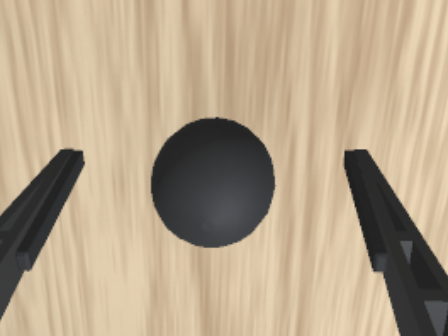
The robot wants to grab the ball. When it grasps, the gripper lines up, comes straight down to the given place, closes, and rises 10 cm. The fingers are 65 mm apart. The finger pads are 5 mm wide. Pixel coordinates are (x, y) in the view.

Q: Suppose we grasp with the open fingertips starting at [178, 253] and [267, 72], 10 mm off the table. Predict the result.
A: It's held firmly, and lifts cleanly.
